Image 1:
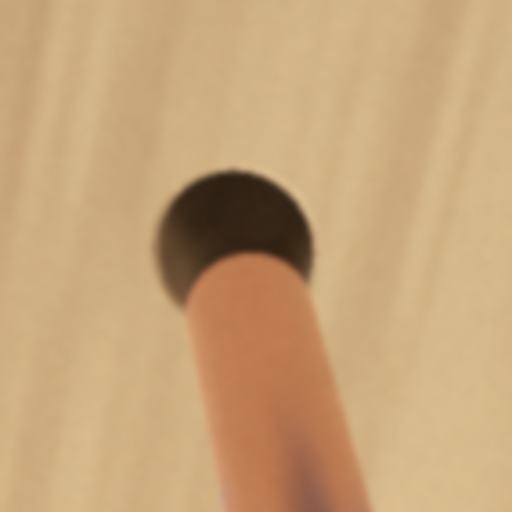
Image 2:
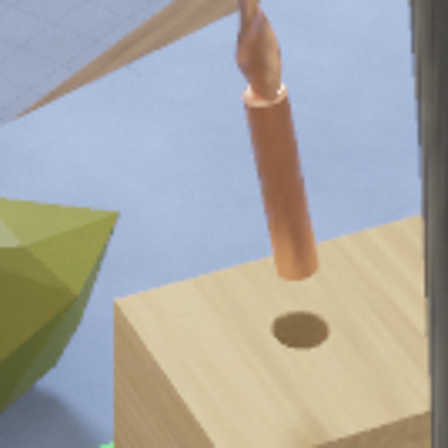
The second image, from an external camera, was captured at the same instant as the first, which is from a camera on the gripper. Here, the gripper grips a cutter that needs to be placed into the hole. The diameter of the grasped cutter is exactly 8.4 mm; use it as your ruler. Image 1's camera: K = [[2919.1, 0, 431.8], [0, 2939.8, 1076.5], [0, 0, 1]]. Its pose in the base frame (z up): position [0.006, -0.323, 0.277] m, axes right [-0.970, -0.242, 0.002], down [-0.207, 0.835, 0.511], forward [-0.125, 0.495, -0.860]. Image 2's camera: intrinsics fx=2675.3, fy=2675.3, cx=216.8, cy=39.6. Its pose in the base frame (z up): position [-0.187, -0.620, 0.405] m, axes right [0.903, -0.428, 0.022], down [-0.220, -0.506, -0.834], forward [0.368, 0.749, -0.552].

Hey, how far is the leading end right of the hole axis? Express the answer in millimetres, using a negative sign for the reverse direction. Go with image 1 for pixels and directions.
1.6
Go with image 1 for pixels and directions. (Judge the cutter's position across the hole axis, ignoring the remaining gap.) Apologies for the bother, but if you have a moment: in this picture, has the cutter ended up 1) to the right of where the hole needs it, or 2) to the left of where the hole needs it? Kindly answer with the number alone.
1
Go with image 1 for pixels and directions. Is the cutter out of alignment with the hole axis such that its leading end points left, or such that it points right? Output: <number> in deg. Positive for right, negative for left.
-10
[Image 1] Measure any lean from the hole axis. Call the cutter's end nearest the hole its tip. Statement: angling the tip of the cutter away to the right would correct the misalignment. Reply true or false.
true
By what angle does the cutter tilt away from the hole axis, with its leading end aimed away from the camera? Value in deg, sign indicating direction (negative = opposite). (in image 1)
-5
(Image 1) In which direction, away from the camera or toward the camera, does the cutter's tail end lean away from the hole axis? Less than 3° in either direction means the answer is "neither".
away
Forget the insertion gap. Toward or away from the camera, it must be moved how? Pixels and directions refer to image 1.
Away from the camera
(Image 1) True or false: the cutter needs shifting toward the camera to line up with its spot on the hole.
False
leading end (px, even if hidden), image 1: (248, 311)
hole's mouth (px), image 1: (236, 251)
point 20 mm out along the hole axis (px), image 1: (218, 336)
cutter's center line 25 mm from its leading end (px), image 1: (290, 481)
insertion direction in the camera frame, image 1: [0.00, -0.51, 0.86]
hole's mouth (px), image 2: (300, 329)
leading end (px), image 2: (298, 270)
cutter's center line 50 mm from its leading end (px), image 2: (257, 55)
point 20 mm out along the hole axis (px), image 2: (304, 248)
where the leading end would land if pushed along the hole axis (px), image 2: (295, 333)
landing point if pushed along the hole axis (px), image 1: (260, 246)
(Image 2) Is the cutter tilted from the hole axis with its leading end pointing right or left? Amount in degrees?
right, 11°
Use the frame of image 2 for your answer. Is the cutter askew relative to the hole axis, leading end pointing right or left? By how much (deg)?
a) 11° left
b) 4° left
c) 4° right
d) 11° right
d
